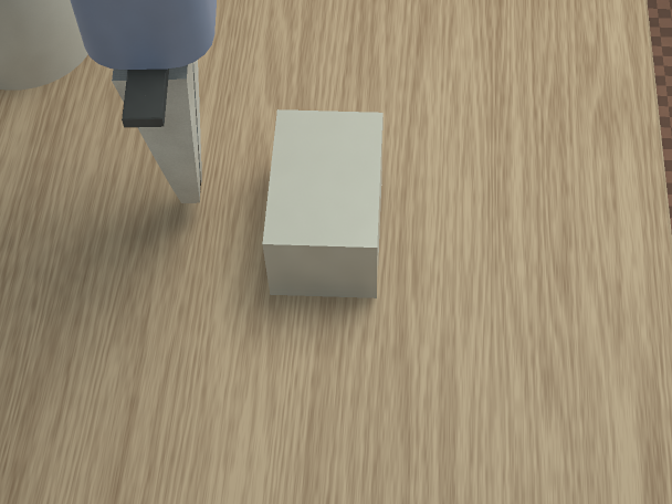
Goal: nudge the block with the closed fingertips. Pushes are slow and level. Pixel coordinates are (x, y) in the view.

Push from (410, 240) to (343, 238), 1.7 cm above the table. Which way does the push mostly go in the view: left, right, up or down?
left

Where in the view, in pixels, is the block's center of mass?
(326, 203)

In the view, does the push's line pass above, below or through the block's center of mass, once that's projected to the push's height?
Below it

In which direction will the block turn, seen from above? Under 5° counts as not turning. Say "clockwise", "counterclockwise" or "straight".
clockwise
